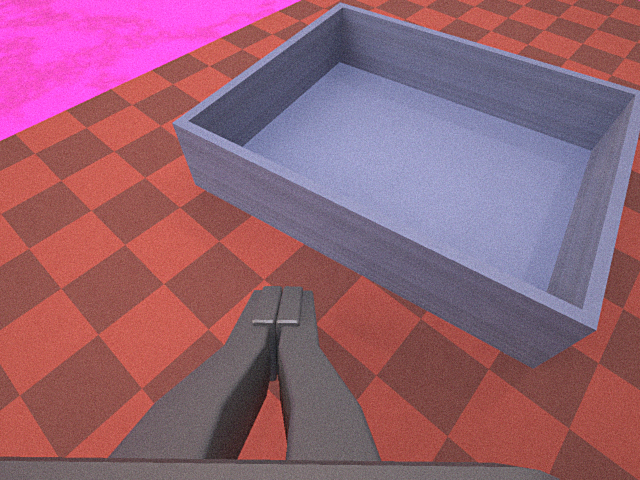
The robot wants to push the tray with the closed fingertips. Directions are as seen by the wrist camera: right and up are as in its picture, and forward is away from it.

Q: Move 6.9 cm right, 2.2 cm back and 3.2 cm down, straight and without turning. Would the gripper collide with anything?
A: No.

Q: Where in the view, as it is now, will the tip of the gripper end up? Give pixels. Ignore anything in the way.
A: [561, 463]

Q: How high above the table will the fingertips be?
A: 1.5 cm
